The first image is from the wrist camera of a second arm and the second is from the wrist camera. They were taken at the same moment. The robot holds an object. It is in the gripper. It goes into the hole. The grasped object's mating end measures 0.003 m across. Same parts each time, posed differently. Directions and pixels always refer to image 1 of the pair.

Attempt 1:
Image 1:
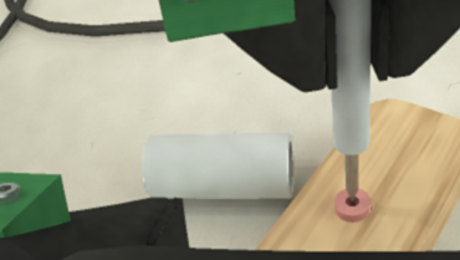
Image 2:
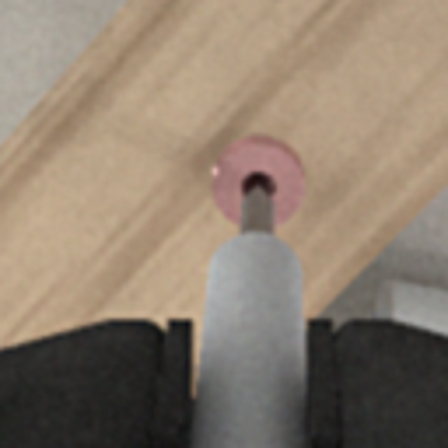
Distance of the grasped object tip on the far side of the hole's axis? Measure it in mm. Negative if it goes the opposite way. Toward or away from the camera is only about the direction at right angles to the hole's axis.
0.0
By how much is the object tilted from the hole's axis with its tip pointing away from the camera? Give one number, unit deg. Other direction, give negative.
0
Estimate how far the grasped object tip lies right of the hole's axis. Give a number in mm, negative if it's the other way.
0.0
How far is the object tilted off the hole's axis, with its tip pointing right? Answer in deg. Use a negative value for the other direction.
0
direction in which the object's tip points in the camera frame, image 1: [-0.01, 0.74, 0.68]

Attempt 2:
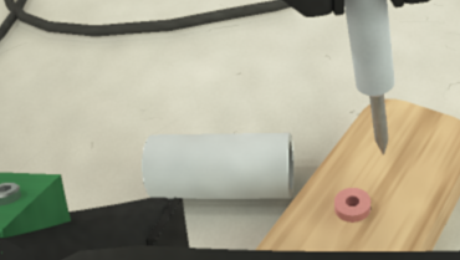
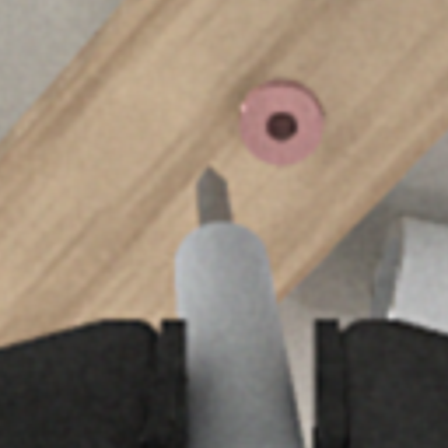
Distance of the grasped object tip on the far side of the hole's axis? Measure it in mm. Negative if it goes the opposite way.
0.5
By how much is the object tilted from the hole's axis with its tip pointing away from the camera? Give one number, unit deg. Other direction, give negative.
-1
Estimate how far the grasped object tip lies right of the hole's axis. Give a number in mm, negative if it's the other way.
6.9
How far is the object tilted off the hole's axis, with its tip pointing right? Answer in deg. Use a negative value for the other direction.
6
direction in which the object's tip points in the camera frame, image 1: [0.10, 0.75, 0.65]

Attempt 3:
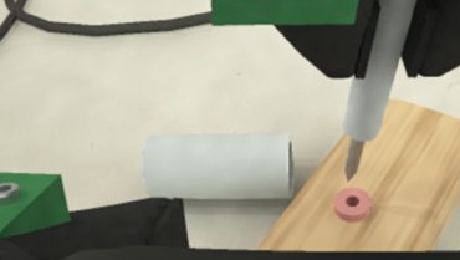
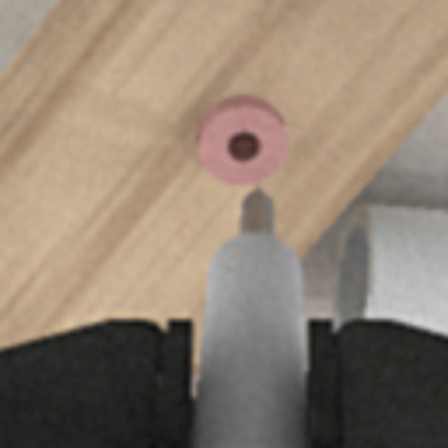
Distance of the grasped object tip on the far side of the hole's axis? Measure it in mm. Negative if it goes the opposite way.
1.2
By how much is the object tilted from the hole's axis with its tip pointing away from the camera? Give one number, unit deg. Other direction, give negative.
7
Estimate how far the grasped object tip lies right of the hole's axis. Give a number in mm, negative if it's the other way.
-0.9
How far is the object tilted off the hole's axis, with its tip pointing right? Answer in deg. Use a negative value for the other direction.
-9
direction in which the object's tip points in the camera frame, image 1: [-0.16, 0.65, 0.74]
